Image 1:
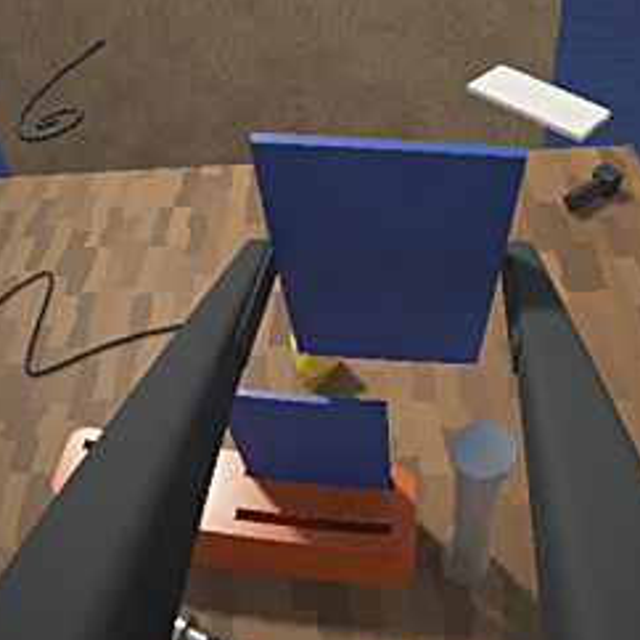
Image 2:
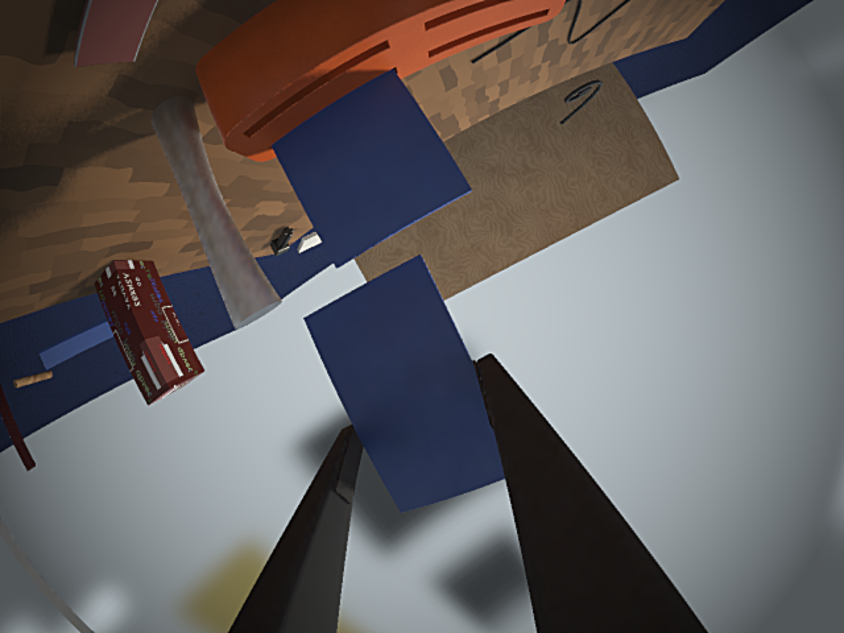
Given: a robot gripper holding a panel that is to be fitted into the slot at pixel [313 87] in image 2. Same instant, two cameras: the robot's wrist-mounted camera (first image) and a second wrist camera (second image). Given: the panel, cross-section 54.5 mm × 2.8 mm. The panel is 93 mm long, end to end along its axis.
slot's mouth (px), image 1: (312, 522)
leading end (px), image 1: (387, 356)
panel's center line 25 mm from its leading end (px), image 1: (387, 317)
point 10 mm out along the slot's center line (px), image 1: (308, 511)
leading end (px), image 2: (359, 287)
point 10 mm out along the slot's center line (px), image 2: (325, 107)
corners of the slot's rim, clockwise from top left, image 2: (242, 134), (387, 40), (389, 47), (249, 138)
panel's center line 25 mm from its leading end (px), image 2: (385, 345)
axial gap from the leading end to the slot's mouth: 65.1 mm
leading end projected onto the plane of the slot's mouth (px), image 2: (286, 154)
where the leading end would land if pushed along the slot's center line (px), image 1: (392, 458)
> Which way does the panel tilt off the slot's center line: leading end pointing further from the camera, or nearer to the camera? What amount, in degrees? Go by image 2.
10 degrees further
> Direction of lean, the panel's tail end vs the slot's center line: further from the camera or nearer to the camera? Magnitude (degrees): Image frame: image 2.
10 degrees nearer
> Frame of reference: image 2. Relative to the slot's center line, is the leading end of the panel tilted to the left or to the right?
right
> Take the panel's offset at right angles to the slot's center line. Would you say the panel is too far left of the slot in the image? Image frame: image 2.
Yes
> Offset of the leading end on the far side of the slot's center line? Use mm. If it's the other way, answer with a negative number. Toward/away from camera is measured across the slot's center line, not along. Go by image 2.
34.5
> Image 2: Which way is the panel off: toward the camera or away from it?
Away from the camera, 34.5 mm.
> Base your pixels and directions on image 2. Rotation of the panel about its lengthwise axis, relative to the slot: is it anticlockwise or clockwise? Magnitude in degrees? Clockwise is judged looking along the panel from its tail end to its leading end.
1 degree anticlockwise
